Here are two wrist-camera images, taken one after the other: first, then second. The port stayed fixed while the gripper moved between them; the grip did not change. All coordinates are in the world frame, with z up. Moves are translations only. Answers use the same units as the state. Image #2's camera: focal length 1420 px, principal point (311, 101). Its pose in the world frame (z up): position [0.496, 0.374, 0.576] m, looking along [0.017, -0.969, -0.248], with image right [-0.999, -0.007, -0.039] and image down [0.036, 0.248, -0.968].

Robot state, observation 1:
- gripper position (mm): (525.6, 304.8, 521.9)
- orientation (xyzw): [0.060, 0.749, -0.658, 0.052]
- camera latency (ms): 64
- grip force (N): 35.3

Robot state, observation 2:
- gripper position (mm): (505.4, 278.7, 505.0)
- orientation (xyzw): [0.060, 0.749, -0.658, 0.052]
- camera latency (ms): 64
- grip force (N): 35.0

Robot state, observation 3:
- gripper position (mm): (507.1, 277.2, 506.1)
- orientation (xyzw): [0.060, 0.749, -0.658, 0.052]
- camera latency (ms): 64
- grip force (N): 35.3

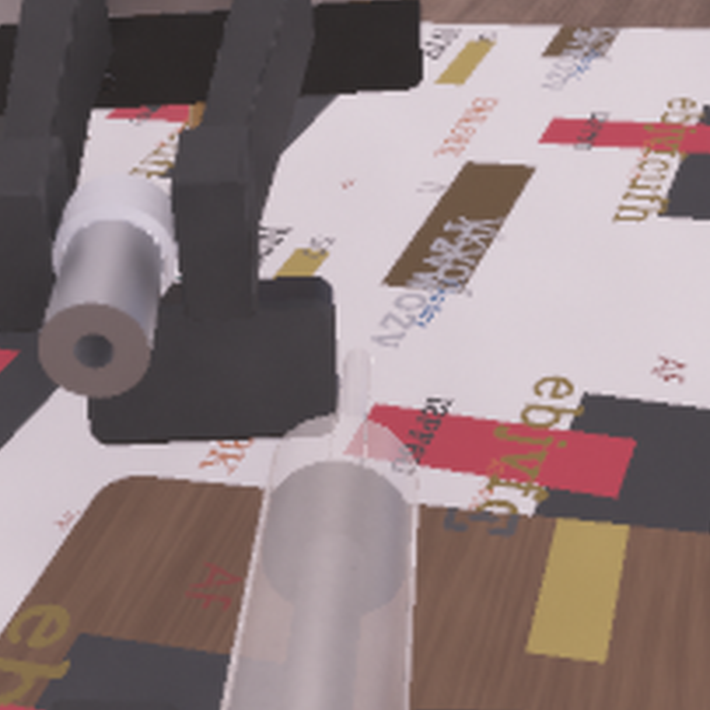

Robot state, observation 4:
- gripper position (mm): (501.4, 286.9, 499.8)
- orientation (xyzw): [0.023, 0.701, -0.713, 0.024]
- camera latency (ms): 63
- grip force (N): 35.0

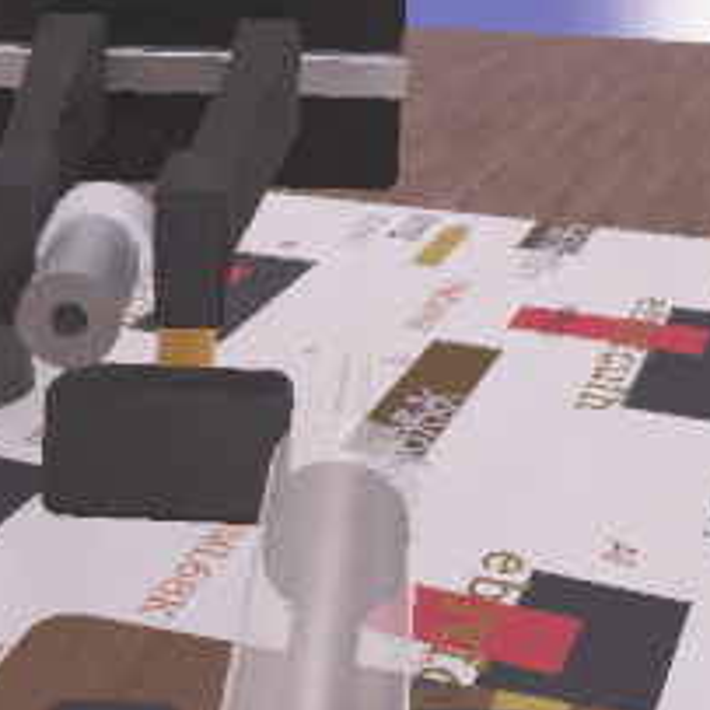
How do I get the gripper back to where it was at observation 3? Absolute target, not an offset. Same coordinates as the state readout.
(507.1, 277.2, 506.1)
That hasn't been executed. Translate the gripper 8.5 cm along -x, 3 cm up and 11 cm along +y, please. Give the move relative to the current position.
(-85.0, 110.0, 30.0)
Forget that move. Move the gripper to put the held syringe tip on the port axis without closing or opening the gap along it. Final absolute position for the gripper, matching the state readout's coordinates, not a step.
(536.2, 286.9, 501.1)
